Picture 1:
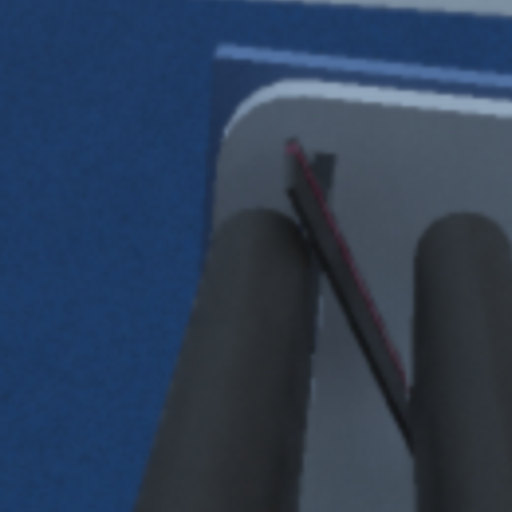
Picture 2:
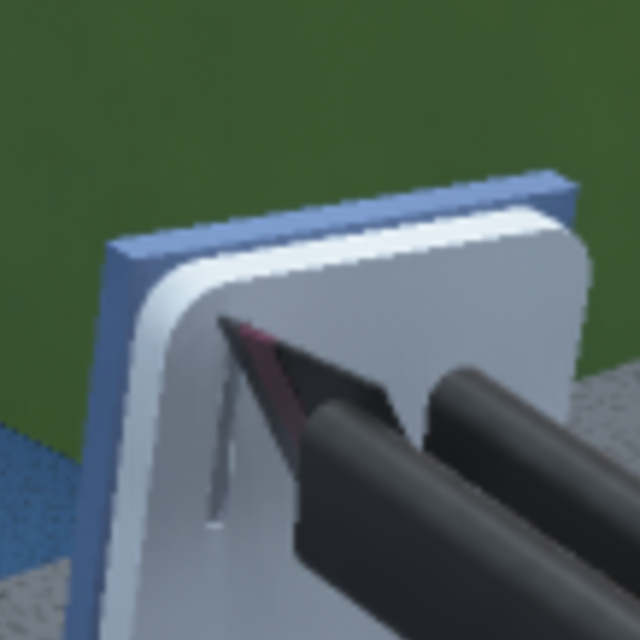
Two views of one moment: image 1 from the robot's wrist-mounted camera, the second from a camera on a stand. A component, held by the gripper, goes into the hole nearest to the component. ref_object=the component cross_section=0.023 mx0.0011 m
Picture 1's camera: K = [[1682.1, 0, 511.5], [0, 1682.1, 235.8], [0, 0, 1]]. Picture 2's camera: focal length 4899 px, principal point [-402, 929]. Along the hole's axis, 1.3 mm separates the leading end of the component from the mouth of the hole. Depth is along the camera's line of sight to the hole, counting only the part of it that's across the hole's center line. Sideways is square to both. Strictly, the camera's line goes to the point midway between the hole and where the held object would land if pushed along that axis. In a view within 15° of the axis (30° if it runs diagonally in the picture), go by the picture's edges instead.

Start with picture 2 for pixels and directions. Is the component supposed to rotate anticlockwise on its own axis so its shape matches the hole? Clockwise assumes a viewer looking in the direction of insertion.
No

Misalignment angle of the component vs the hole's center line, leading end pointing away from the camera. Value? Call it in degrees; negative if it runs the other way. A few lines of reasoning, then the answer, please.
Leading end at [259, 398]
10 mm back along its center line: [315, 423]
If it were straight, that would be at [311, 435]
The difference has a component of 3.8 px nearer to the camera
At about 6.83 px/mm, that's 3.8 / 6.83 = 0.6 mm
Its back end leans asin(0.6 / 10) = 3° that way, so its leading end points further from the camera
So: 3

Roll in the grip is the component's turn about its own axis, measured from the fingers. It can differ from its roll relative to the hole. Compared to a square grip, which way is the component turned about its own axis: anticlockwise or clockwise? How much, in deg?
Anticlockwise, 26 deg

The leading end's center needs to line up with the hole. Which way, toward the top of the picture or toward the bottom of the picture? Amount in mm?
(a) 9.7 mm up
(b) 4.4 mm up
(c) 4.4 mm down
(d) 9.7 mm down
c
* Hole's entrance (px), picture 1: [311, 279]
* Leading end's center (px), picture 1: [344, 252]
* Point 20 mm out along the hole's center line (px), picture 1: [302, 363]
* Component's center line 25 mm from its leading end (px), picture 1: [353, 316]
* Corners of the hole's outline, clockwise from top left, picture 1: [312, 154], [333, 156], [310, 399], [290, 397]
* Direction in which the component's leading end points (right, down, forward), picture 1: [-0.12, -0.19, 0.97]
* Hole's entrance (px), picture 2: [227, 426]
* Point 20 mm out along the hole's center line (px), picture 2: [331, 501]
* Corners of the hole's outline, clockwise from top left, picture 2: [232, 325], [247, 323], [221, 524], [207, 526]
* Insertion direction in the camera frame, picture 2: [-0.45, -0.48, 0.75]
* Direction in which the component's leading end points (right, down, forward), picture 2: [-0.48, -0.35, 0.80]
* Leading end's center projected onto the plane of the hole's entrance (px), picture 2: [252, 393]
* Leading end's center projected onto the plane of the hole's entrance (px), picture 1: [345, 247]
